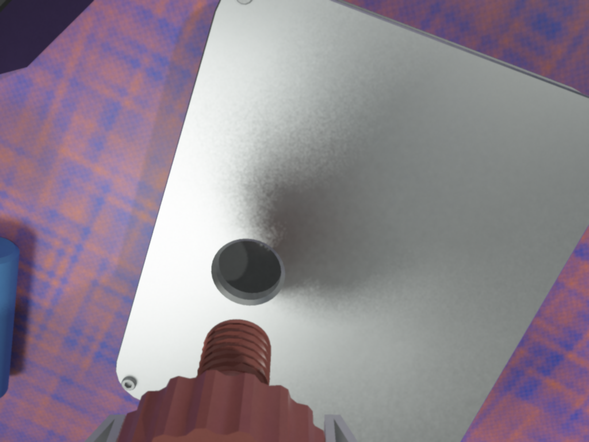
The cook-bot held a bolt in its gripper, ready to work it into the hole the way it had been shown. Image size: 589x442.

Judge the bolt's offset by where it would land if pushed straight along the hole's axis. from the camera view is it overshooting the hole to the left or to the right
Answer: to the right
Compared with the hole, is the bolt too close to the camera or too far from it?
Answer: Too far
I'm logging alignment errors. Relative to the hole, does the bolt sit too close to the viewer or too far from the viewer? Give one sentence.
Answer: It sits too far from the viewer.
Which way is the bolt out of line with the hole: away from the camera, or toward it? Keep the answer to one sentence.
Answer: It is out of line away from the camera.
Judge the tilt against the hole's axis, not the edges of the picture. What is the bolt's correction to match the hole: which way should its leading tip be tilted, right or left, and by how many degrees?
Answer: Right, 5 degrees
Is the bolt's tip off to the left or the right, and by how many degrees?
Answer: The left, 5°
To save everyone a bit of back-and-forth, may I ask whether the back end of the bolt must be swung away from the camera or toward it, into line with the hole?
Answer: Toward
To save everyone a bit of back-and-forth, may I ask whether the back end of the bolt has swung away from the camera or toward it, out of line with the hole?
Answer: Away
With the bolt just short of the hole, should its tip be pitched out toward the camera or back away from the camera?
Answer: Back away from the camera
